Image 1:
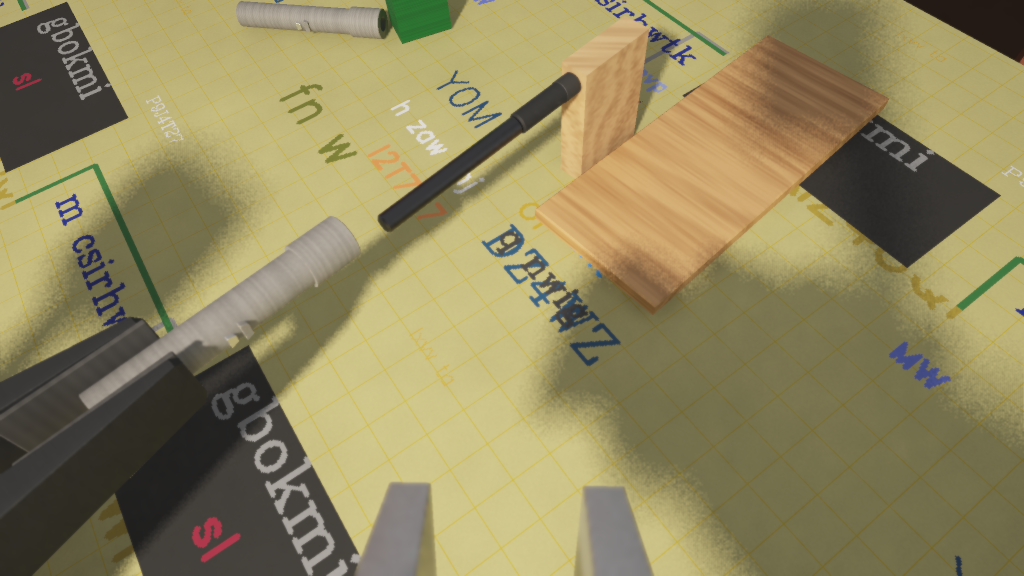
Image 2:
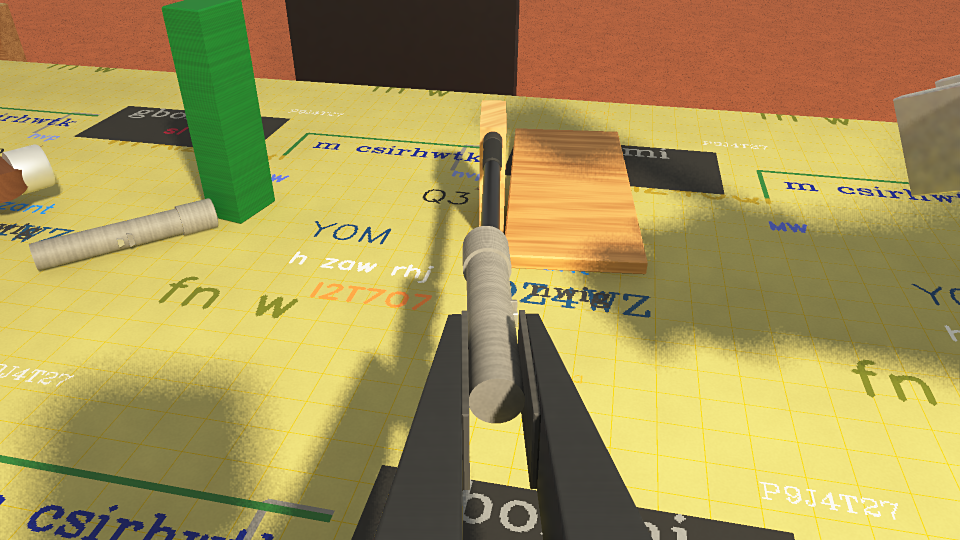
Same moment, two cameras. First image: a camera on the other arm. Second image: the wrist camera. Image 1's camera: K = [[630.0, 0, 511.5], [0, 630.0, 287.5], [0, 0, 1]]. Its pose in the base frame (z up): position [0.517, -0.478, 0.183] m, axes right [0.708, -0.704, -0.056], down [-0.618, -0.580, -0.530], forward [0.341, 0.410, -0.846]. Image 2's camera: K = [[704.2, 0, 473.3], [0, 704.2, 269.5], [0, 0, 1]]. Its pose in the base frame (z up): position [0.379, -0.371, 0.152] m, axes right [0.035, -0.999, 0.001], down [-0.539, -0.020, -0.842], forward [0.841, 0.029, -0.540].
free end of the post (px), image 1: (382, 225)
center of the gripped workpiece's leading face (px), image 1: (345, 235)
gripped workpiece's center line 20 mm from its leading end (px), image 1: (283, 279)
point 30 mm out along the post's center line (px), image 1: (294, 291)
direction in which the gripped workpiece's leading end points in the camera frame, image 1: [0.67, -0.60, 0.43]
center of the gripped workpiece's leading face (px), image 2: (485, 246)
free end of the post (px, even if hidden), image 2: (489, 241)
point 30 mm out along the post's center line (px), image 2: (487, 298)
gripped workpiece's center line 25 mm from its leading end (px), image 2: (488, 289)
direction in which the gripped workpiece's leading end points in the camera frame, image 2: [-0.02, -0.47, 0.88]
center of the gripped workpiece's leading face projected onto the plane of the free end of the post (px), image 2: (486, 227)
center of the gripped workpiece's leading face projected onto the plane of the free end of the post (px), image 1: (376, 212)

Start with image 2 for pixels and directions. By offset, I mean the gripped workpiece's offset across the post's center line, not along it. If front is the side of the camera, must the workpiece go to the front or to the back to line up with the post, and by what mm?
To the back, 4.7 mm.

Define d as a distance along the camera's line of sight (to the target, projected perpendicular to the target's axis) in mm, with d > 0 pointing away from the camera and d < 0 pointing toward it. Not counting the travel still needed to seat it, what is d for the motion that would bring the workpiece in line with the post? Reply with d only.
4.7

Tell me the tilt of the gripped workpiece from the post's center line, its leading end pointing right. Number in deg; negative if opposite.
-2.9

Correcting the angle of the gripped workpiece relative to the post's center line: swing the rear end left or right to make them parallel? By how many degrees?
2.9° left

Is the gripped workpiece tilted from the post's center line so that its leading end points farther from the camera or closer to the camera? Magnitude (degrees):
4.9° farther

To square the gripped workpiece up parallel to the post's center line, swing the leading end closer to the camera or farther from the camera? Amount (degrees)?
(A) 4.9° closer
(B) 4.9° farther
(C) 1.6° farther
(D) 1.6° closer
A

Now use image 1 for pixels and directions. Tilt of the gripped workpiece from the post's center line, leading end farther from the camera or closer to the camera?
farther
